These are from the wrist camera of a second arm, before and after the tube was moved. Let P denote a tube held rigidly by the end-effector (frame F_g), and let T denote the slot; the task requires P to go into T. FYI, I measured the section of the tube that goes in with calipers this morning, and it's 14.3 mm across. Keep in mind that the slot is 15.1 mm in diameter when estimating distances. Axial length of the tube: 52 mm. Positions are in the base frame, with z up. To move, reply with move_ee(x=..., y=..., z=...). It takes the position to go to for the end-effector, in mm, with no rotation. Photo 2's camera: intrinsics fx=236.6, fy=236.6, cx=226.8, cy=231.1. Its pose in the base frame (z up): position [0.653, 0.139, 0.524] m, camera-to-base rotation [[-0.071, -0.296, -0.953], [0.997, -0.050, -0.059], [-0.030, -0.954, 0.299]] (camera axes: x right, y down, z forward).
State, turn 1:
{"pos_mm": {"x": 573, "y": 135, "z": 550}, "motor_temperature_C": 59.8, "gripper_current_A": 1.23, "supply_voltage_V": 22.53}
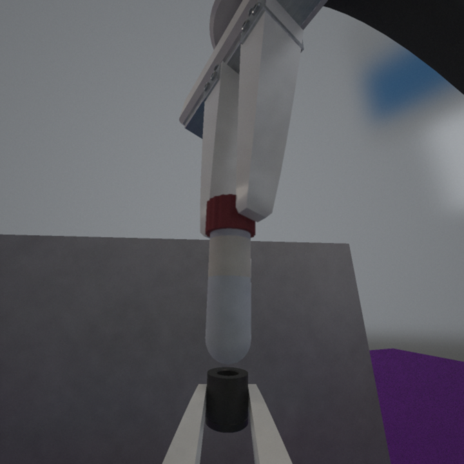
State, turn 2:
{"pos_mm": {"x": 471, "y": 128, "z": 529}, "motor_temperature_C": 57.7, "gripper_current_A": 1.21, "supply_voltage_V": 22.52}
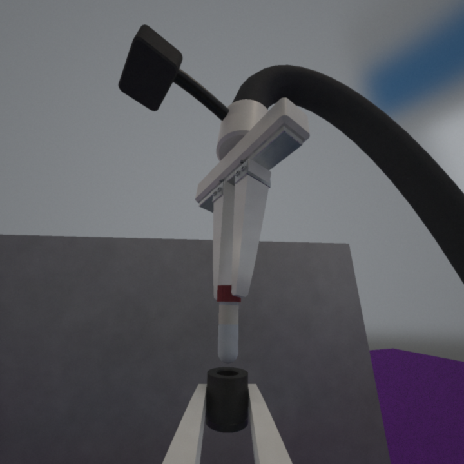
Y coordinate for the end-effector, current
128 mm

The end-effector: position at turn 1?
{"x": 573, "y": 135, "z": 550}
